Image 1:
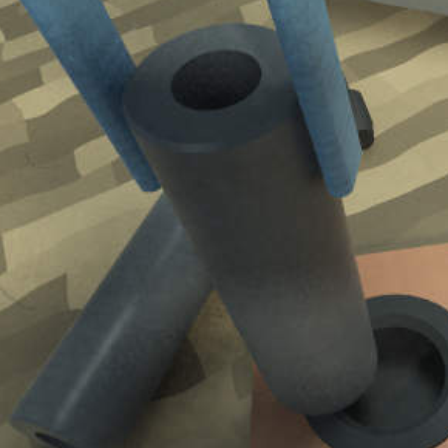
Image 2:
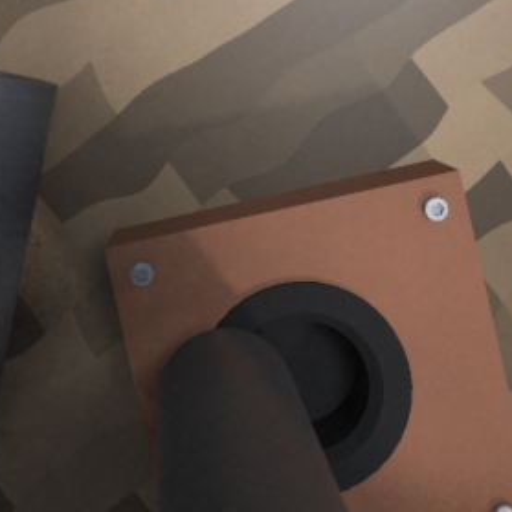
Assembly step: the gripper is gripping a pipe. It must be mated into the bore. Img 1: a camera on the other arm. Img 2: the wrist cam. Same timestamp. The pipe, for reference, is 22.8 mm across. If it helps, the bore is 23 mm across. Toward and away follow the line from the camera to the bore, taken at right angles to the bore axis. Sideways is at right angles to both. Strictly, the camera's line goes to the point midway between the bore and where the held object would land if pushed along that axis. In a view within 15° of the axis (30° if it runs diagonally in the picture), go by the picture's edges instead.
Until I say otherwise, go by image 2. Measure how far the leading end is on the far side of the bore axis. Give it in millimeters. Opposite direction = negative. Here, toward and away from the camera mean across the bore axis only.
-2.5
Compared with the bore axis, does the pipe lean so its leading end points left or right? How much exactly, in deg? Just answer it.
left, 3°
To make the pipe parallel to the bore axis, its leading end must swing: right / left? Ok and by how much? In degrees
right, 3°
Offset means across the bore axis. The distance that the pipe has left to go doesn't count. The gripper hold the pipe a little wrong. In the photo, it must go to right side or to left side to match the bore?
Right side
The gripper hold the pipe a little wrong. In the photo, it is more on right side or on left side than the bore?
Left side
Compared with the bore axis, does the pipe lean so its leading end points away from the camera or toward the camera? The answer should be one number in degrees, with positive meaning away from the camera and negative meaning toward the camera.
-1
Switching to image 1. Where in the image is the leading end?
(321, 362)
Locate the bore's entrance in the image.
(387, 371)
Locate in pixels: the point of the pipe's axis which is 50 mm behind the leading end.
(262, 203)
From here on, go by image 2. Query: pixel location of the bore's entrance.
(304, 391)
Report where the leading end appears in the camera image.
(225, 395)
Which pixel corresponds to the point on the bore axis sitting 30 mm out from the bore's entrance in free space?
(328, 471)
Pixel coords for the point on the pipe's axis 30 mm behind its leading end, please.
(242, 478)
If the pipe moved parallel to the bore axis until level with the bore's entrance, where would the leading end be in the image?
(225, 390)
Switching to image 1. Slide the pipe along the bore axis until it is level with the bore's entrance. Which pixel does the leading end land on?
(323, 367)
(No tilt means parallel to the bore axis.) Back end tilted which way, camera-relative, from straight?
Toward the camera.
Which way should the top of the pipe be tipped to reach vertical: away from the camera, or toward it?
away
